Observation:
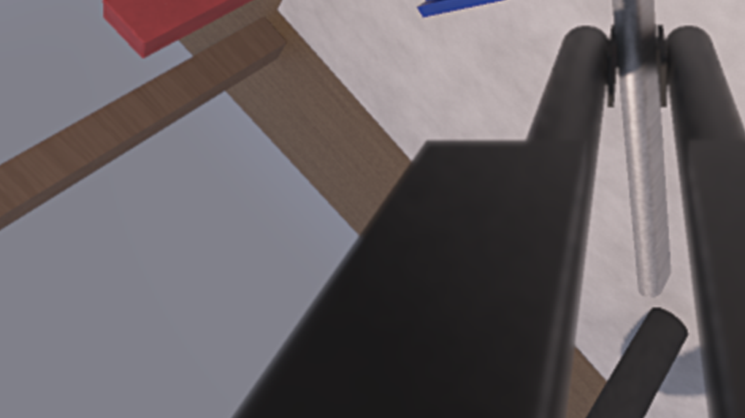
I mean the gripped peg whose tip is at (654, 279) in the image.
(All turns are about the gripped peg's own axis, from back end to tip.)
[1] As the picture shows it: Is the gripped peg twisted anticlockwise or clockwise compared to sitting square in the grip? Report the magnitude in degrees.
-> clockwise, 23.0°
